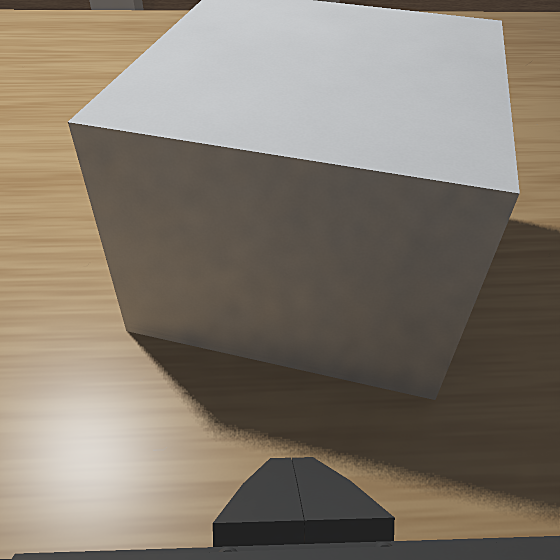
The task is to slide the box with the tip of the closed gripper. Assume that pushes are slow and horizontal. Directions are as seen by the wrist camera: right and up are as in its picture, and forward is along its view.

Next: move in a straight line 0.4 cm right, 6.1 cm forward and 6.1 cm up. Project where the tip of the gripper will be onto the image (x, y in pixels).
(298, 283)

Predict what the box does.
It slides along with almost no turn.
